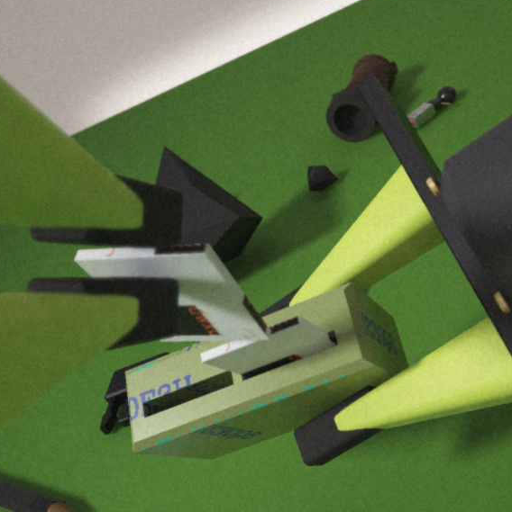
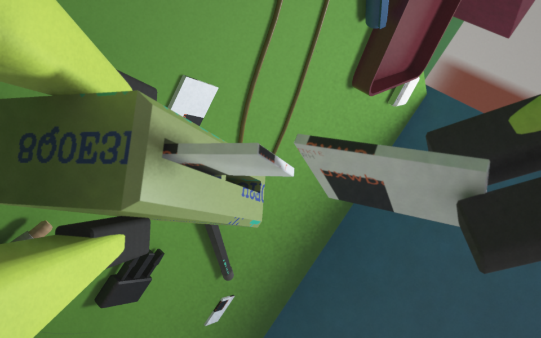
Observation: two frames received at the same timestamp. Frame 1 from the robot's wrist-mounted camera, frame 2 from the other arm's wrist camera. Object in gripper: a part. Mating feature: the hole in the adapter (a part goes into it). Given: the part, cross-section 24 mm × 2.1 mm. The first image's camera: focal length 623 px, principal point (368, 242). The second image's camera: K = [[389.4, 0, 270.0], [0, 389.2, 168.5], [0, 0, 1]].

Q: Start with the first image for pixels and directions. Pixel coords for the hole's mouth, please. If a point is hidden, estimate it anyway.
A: (187, 393)

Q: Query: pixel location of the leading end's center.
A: (215, 336)

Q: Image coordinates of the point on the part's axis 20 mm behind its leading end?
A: (172, 288)

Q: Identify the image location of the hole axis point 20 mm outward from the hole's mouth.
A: (135, 381)

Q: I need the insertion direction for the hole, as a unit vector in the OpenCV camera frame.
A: [0.32, 0.35, 0.88]

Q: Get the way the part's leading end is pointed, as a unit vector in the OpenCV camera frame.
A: [0.19, 0.56, 0.80]

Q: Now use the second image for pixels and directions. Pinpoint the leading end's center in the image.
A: (314, 169)

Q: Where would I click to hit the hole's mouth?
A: (245, 180)

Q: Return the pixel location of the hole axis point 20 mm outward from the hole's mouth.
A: (312, 182)

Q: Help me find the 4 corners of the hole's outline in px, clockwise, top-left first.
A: (226, 165), (261, 181), (260, 193), (225, 180)

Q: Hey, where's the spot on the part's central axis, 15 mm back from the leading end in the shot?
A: (384, 182)

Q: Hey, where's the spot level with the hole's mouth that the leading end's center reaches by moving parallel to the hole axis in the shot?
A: (205, 167)

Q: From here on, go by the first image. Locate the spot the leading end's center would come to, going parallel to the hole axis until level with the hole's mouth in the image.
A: (272, 359)

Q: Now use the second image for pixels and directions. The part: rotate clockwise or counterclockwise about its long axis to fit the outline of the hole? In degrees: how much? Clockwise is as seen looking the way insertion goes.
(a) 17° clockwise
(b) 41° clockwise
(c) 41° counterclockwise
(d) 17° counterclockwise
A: d

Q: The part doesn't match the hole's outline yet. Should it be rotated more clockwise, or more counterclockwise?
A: It should be rotated more counterclockwise.

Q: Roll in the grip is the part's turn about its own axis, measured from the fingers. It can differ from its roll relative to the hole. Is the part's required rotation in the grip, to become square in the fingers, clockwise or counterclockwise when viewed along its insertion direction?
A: Clockwise

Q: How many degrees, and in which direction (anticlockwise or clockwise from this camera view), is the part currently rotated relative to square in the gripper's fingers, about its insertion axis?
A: 4°, anticlockwise

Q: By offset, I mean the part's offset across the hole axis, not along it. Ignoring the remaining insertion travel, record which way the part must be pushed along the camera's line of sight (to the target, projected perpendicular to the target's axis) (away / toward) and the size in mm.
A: Away, 23.9 mm

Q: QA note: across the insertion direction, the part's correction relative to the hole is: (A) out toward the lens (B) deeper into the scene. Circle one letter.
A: B

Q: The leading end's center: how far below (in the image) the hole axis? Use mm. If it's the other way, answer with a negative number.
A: -3.3

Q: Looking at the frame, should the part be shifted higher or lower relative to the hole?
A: Lower

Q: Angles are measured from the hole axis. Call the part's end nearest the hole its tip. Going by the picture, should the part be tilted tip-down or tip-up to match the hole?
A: tip-down

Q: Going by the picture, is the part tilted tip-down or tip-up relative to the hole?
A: tip-up

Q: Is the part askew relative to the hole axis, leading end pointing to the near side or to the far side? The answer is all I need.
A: far side

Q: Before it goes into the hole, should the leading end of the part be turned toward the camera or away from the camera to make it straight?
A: toward
